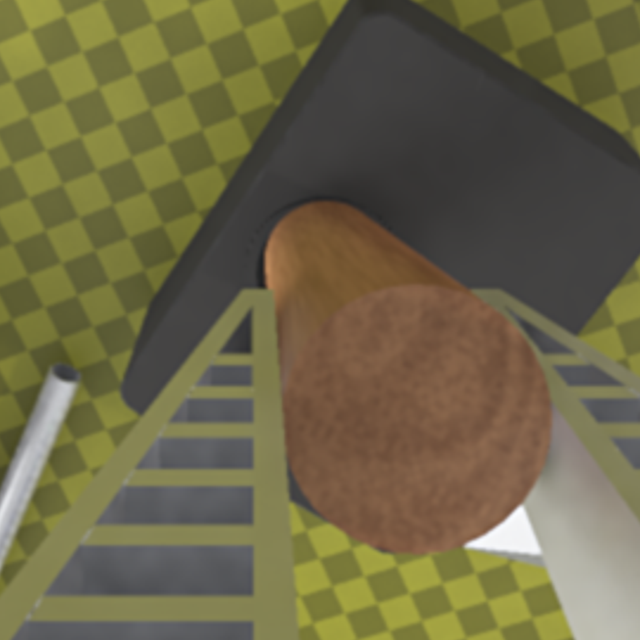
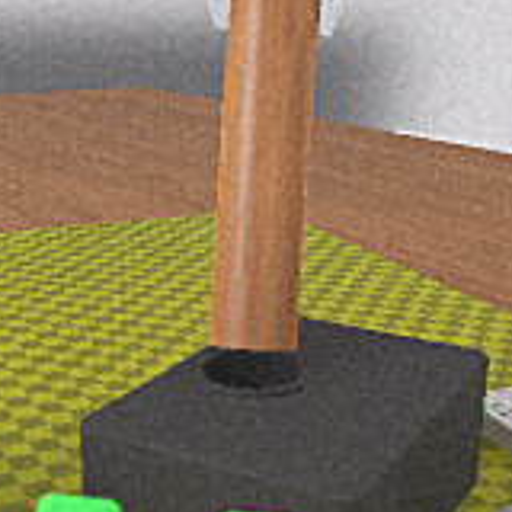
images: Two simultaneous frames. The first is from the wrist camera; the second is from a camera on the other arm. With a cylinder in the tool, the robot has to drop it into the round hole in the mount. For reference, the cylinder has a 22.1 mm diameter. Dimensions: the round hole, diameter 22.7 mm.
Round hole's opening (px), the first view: [325, 275]
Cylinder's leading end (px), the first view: [325, 261]
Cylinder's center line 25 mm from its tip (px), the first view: [335, 279]
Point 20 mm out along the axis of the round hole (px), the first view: [325, 322]
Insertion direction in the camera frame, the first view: [0.06, -0.29, 0.95]
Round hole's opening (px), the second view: [253, 369]
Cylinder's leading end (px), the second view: [252, 346]
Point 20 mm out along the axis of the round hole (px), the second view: [254, 292]
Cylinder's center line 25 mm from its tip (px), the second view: [258, 246]
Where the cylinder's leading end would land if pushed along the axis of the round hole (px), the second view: [252, 362]
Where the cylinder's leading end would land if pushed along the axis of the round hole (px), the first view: [325, 252]
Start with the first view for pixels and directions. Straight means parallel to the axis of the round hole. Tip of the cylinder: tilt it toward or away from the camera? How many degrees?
Toward, 16°
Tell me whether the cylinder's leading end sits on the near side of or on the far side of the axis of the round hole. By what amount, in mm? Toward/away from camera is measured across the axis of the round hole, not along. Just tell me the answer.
5 mm to the near side
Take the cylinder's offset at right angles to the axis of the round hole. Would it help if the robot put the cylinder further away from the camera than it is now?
Yes
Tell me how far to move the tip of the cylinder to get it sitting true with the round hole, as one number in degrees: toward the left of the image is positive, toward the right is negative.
-4°
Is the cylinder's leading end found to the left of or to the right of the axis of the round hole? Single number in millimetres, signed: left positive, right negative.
0
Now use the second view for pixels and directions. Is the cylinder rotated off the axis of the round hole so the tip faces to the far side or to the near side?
Near side
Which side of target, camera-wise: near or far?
Far.
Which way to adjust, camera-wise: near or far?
Near.
